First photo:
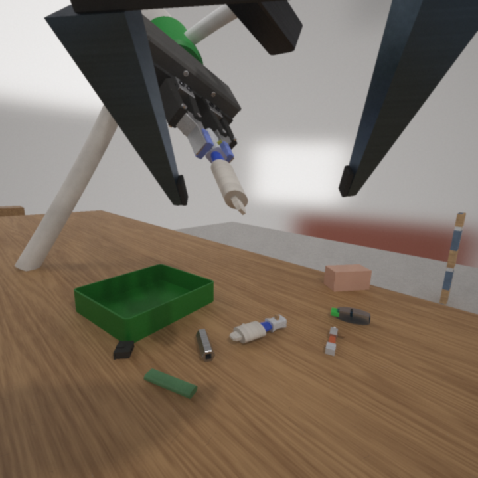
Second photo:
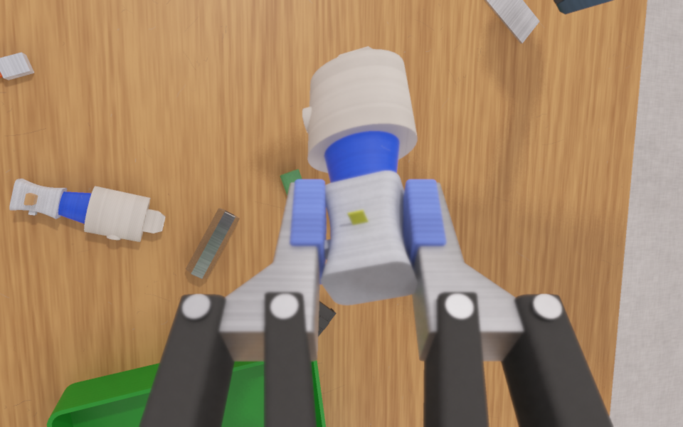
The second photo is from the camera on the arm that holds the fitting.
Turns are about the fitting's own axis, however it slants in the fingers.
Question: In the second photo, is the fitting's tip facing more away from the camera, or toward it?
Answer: Away
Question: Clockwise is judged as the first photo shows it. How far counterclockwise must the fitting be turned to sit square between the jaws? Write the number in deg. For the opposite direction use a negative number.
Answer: +18
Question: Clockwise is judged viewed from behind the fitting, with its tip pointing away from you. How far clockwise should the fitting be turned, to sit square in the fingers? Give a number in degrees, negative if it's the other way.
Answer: +18
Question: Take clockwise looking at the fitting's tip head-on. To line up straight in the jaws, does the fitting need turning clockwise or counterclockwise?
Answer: Counterclockwise
